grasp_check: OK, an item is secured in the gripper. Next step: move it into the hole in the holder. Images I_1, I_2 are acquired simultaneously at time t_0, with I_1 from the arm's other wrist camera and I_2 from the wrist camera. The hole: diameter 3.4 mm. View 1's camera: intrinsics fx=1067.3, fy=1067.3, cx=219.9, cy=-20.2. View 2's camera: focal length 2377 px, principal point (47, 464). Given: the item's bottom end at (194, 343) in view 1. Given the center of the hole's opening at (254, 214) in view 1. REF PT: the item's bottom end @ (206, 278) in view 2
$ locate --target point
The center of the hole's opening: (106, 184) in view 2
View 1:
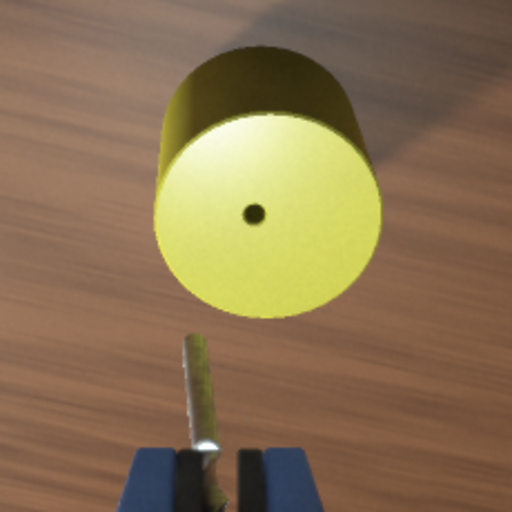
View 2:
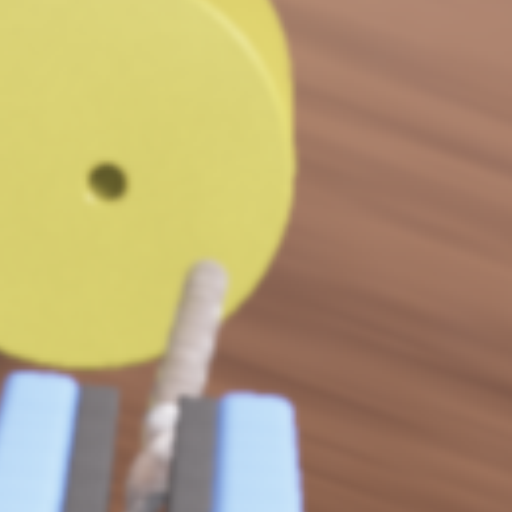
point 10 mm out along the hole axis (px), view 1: (258, 248)
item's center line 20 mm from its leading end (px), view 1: (204, 434)
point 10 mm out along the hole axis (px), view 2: (97, 217)
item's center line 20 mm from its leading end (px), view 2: (173, 404)
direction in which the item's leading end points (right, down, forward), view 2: [0.16, -0.47, 0.87]
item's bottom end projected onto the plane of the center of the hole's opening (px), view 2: (215, 170)
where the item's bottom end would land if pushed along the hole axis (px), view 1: (196, 227)
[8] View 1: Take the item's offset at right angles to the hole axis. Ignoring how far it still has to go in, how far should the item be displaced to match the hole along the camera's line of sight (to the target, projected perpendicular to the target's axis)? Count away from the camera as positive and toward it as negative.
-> -1.8 mm
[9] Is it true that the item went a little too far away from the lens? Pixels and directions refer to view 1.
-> Yes
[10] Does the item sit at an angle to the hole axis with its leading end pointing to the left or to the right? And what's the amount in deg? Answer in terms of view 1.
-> 4° left
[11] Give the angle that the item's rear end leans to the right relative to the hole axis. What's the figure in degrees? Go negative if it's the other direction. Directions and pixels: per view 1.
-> 4
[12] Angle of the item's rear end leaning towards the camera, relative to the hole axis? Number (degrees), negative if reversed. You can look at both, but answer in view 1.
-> 7
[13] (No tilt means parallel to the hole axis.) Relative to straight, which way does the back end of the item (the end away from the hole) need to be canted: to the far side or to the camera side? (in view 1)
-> Far side
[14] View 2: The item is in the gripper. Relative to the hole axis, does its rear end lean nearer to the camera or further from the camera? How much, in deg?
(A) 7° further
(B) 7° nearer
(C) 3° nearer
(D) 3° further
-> A
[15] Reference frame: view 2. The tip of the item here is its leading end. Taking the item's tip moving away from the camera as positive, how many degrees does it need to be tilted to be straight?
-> 7°
